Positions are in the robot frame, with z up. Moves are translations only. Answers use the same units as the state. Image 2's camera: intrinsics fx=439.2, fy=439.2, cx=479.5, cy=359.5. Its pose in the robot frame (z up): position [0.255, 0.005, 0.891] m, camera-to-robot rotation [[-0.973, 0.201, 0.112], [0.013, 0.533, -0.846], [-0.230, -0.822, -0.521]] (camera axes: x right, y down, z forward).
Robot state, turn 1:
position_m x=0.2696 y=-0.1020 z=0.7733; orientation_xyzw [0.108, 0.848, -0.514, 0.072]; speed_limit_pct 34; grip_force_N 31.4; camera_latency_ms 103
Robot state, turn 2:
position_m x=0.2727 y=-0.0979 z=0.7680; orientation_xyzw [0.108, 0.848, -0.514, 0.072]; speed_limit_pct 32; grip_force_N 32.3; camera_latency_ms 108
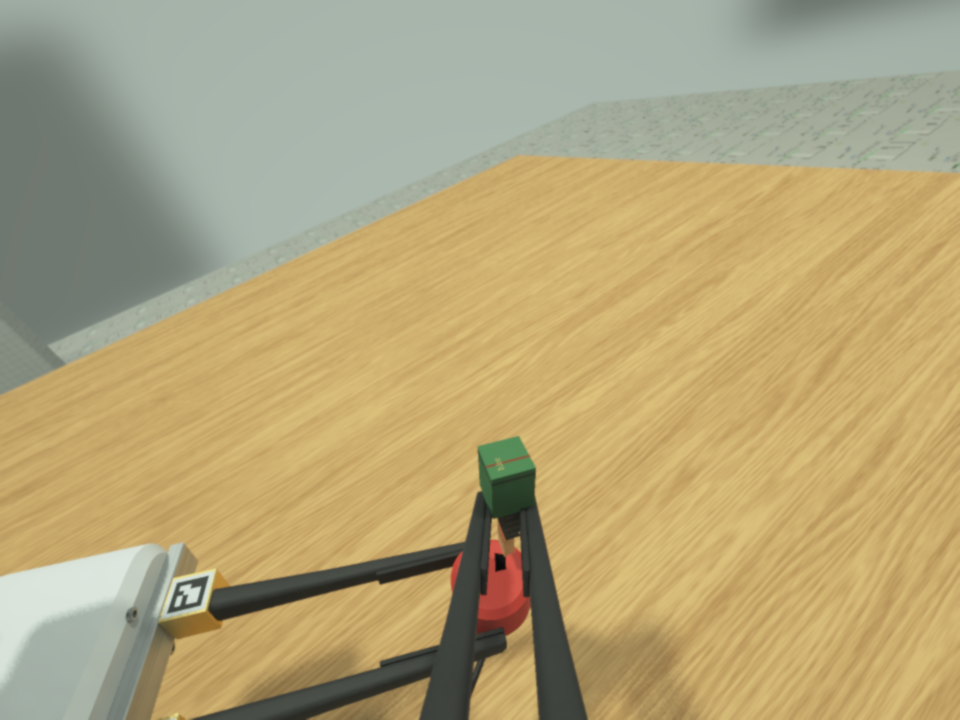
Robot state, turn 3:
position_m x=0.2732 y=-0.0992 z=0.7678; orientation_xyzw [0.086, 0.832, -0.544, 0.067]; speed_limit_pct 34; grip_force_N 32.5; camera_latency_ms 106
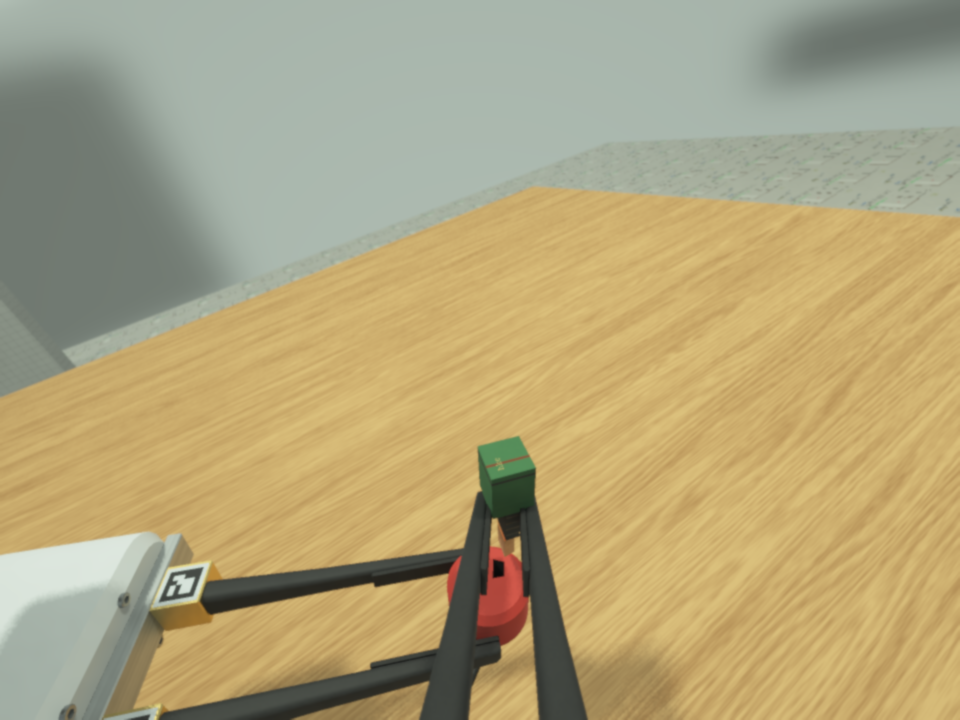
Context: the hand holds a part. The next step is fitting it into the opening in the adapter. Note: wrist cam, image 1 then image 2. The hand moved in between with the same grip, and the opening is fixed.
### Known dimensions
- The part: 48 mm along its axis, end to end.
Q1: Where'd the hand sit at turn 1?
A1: x=0.2696 y=-0.1020 z=0.7733
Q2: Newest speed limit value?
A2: 34%
